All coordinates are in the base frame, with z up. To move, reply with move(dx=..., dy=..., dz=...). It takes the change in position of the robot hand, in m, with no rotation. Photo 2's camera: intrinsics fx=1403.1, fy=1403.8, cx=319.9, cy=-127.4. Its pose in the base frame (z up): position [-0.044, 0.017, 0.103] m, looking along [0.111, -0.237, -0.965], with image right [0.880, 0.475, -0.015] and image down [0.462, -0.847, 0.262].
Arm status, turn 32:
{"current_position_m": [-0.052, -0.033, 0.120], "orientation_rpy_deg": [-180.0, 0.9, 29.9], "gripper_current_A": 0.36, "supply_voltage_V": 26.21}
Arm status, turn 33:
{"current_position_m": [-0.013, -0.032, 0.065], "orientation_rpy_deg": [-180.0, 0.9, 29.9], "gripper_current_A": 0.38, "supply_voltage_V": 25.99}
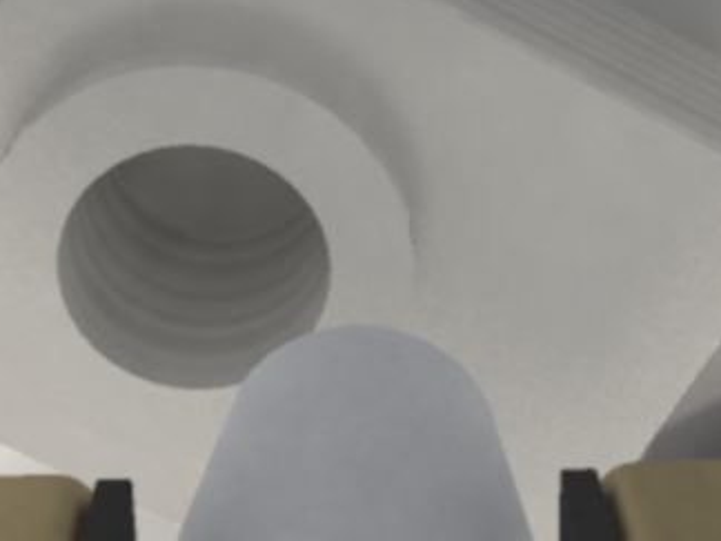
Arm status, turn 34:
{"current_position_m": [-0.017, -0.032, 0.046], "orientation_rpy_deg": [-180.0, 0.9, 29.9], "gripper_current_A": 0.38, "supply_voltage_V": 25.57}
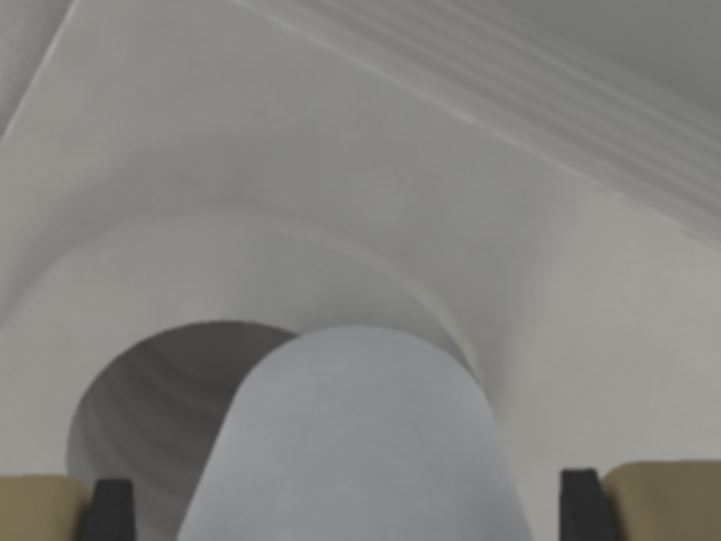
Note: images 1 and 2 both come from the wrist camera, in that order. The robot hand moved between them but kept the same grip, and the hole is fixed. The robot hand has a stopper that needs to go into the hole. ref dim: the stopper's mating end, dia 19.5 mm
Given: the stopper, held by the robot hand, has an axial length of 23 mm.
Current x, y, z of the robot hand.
[-0.017, -0.032, 0.046]
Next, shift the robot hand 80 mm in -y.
move(dx=0.000, dy=-0.080, dz=0.000)
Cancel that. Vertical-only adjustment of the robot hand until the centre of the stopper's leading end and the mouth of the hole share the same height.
move(dx=0.000, dy=0.000, dz=0.000)
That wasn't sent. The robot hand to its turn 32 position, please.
move(dx=-0.035, dy=-0.001, dz=0.074)
